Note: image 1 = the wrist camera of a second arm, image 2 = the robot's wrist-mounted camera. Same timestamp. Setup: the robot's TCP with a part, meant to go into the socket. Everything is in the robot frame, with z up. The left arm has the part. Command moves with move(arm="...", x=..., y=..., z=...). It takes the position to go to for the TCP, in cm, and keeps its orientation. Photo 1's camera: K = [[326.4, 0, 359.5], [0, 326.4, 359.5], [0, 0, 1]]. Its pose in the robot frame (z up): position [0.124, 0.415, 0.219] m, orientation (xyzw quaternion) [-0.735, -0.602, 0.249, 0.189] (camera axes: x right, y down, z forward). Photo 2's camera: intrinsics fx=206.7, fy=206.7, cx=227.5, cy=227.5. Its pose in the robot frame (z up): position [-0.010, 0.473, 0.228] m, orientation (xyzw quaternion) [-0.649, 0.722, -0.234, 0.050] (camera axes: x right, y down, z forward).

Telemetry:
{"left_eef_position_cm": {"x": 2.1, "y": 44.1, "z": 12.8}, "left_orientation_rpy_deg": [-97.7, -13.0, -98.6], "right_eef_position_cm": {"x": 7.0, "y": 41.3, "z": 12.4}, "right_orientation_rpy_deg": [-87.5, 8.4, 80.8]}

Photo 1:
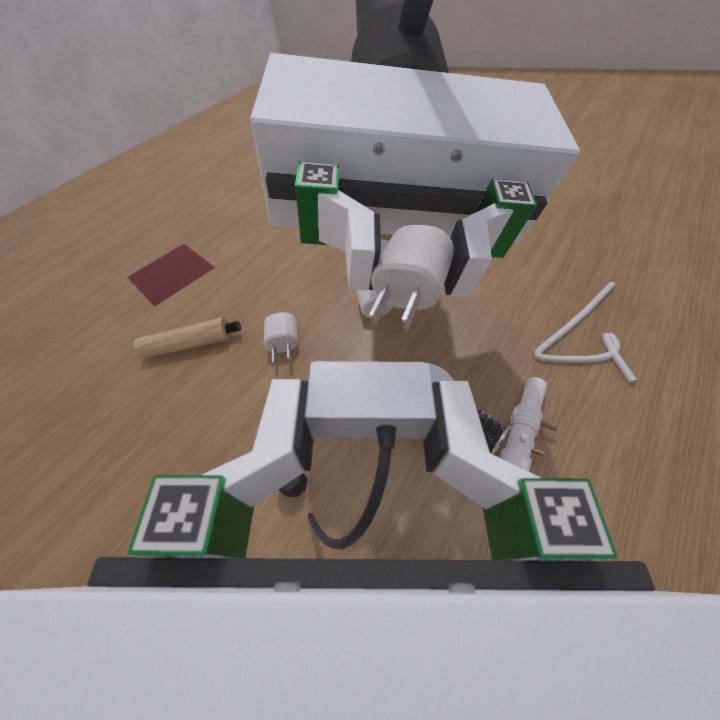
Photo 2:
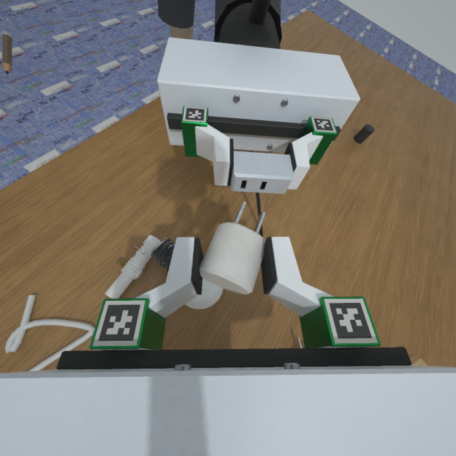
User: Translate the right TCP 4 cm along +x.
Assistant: move(arm="right", x=11.0, y=41.3, z=12.4)
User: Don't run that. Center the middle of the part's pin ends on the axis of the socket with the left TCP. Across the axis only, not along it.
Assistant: move(arm="left", x=2.1, y=43.9, z=12.6)
